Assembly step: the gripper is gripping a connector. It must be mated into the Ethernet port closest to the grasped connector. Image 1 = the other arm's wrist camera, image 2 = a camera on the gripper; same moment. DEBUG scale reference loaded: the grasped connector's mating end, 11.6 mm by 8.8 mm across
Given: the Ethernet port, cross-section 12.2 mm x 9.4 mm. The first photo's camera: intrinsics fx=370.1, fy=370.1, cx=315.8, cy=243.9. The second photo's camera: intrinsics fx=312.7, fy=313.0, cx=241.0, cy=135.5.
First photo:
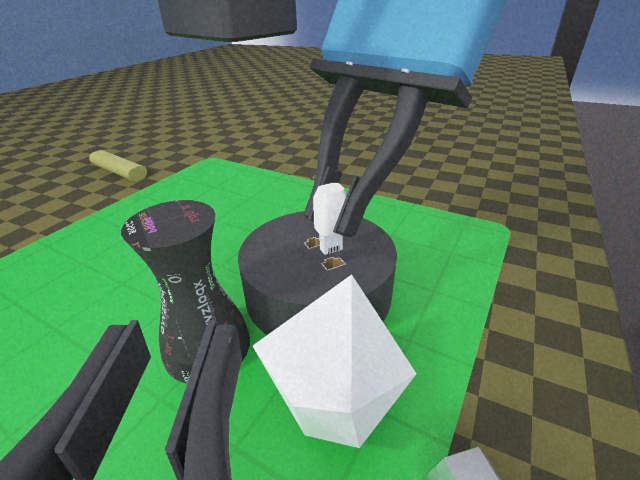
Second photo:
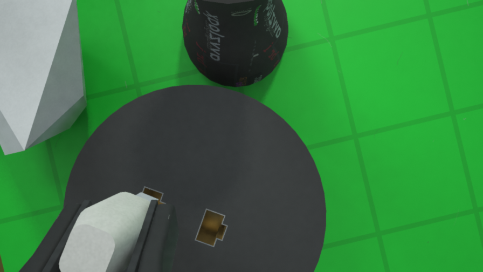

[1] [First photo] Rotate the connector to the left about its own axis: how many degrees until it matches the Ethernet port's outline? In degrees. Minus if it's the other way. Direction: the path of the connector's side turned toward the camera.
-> -2

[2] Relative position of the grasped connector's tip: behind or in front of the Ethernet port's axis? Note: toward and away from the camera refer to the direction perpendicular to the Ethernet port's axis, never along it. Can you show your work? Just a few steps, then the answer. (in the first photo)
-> The first photo: tip at (331, 249), Ethernet port at (333, 263)
The second photo: tip at (143, 211), Ethernet port at (148, 205)
Let g be the gap along the axis, d the offset away from the first photo's camera, and s the offset to the right in the first photo
s ≈ -1.3 mm
In the first photo it looks 8.5 mm out along the axis: 0.79 g + 0.62 d = 8.5
In the second photo it looks 0.6 mm across the axis (down is positive): 1.0 d + 0.09 s = 0.6
Solving: g = 10.2 mm, d = 0.7 mm
Answer: behind

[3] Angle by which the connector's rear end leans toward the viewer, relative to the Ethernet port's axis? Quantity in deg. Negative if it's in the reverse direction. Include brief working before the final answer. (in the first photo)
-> If it were straight, the connector would be seen about 54° from end-on
It's seen about 54° from end-on
Its rear end leans 54 - 54 = 0°
Answer: 0

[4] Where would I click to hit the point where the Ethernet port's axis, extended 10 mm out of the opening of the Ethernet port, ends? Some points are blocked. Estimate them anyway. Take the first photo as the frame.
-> (333, 250)

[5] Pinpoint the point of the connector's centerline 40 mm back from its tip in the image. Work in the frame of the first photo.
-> (330, 188)

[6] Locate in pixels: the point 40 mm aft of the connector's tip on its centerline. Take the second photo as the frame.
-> (87, 254)

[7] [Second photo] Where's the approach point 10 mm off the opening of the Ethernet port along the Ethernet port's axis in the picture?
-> (139, 211)

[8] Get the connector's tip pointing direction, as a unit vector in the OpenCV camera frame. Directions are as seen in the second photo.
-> [0.00, 0.00, 1.00]

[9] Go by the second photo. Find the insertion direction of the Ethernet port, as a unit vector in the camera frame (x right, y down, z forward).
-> [0.00, 0.00, 1.00]

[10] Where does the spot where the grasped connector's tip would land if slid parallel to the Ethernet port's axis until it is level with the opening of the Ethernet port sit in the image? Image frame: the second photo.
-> (152, 204)

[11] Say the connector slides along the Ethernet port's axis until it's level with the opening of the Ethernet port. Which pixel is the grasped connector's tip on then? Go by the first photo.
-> (331, 263)
